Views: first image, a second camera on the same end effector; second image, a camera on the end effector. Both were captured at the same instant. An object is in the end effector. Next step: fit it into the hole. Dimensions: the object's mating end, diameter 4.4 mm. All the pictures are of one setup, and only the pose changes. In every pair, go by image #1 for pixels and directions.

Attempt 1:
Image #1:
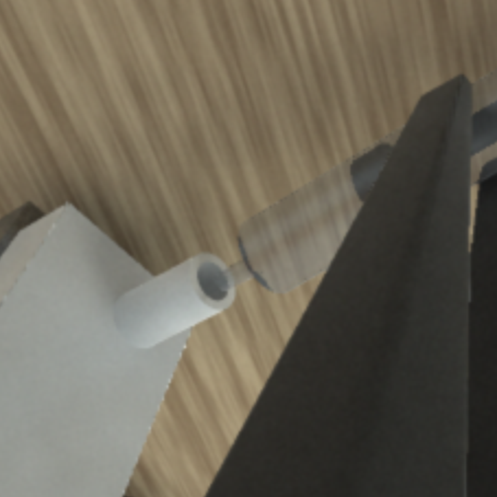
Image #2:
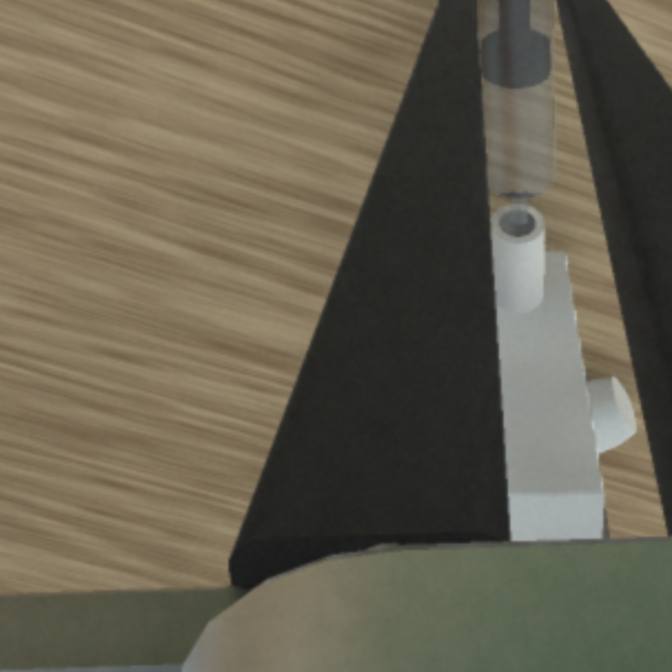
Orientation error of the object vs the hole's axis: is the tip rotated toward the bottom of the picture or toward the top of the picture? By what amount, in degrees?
down, 3 degrees
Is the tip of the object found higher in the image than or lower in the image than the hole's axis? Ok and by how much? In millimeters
lower, 1.1 mm
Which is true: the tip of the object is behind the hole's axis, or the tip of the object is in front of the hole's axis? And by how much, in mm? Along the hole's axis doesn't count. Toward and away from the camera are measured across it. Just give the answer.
in front, 1.1 mm
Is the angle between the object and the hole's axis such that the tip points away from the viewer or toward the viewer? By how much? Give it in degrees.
toward, 3 degrees
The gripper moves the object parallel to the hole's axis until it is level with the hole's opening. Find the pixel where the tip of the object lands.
x=212, y=287

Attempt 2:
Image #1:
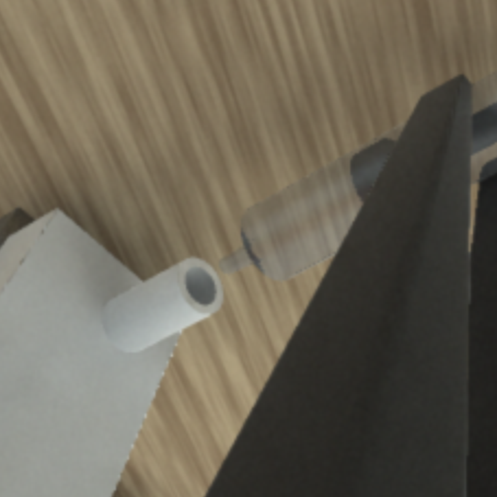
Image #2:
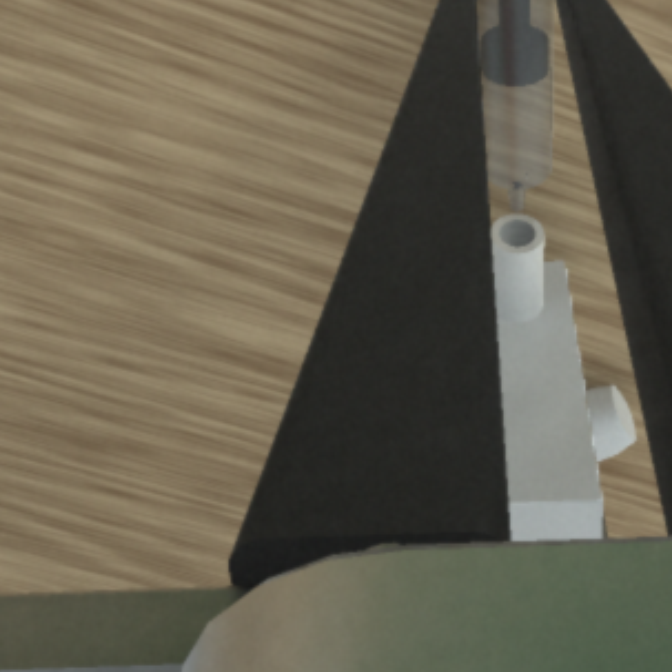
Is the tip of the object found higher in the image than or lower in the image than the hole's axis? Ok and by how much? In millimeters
higher, 1.1 mm
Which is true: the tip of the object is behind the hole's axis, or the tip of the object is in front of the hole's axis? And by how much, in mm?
behind, 2.3 mm
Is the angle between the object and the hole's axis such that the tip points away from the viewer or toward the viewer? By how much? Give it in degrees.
away, 1 degree
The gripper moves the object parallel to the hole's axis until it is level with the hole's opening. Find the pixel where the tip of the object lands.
x=204, y=277

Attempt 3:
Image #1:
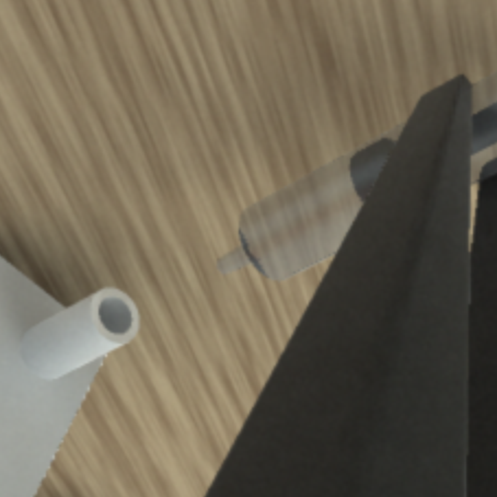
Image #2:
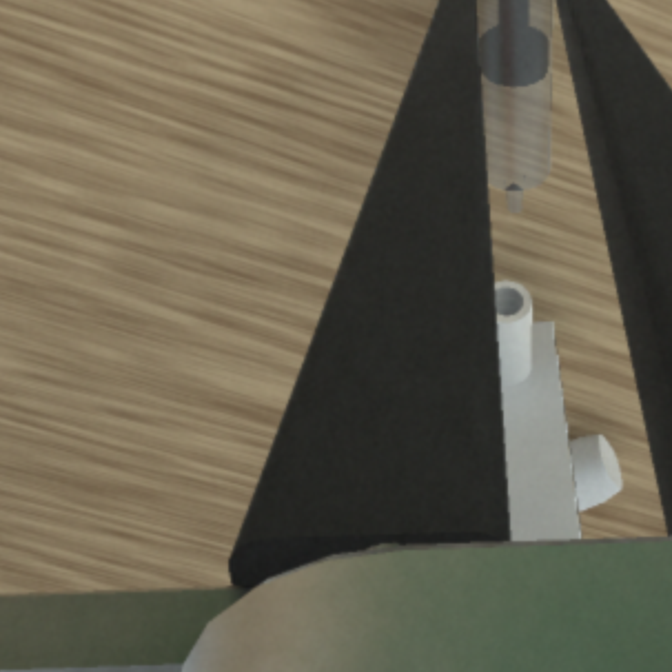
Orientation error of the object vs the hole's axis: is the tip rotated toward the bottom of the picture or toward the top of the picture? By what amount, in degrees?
0 degrees
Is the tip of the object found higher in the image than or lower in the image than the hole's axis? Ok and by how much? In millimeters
lower, 1.3 mm
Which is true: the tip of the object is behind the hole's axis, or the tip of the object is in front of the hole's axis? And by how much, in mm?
behind, 1.9 mm
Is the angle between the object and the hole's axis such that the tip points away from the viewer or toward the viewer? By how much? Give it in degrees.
0 degrees
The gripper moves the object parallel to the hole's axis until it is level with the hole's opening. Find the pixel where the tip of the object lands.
x=124, y=317

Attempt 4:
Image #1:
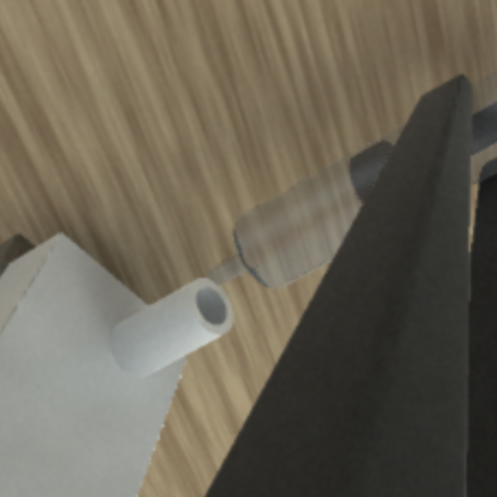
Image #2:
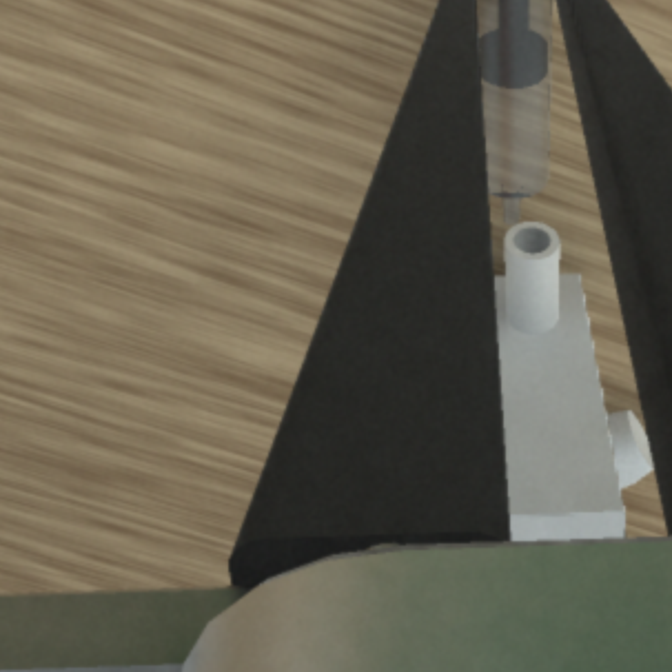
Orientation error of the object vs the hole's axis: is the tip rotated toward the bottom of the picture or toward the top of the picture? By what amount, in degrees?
up, 1 degree
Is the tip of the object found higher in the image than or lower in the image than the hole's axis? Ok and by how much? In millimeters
higher, 4.6 mm
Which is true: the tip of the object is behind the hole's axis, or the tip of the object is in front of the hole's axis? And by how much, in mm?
in front, 0.8 mm
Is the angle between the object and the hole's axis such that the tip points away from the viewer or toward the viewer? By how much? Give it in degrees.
toward, 1 degree
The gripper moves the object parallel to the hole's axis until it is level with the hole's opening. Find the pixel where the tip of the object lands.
x=197, y=286
